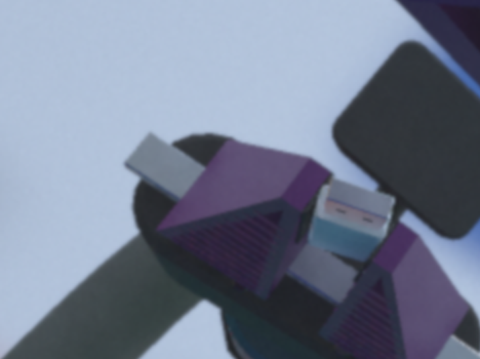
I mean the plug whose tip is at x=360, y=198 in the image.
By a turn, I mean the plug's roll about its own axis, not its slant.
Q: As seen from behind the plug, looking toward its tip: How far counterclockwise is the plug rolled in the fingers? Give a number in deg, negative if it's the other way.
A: -18

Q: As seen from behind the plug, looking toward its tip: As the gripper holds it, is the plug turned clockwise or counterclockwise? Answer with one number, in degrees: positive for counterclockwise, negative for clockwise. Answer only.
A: -18

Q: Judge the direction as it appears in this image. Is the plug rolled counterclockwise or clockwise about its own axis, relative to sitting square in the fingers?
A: Counterclockwise
